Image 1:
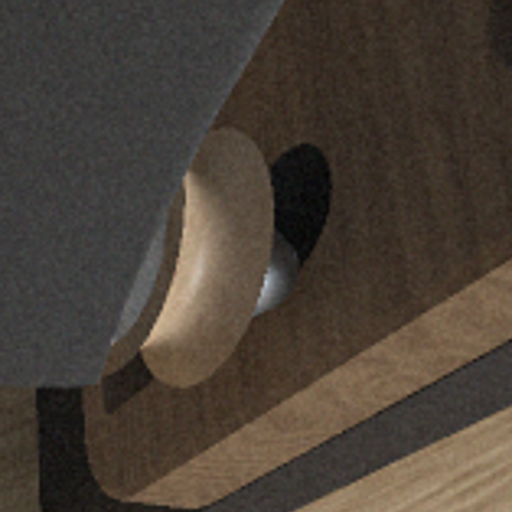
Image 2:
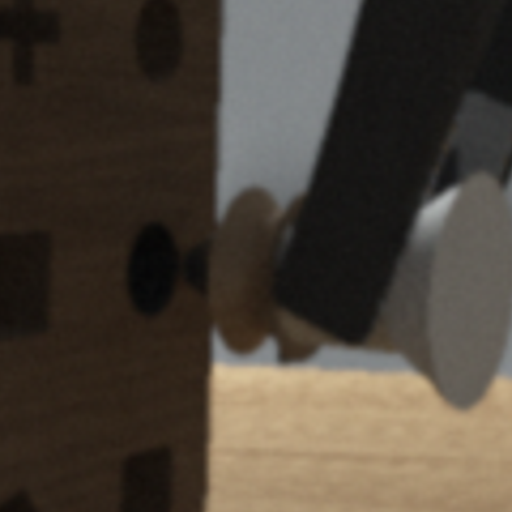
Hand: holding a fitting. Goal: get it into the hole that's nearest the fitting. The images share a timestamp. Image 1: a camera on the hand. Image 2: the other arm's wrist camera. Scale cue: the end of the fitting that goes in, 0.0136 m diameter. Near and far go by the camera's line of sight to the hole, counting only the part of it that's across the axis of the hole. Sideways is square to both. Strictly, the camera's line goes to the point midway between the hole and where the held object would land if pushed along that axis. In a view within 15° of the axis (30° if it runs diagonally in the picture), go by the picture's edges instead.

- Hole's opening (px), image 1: [286, 213]
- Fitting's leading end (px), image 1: [281, 275]
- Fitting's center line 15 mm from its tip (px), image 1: [160, 254]
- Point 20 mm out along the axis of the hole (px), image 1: [129, 177]
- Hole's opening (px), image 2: [153, 269]
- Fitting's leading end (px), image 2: [191, 265]
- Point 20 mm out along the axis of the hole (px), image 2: [264, 279]
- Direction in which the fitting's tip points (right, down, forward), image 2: [-0.84, -0.08, 0.53]
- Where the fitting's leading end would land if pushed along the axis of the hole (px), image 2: [181, 265]
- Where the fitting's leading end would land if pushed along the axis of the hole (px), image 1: [295, 278]
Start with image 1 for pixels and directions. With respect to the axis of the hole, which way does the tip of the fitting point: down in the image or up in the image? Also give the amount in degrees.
Up, 2°
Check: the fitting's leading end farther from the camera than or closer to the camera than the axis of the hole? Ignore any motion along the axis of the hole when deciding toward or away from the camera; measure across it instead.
Closer
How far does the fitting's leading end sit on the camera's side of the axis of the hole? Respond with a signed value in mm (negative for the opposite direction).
5.2
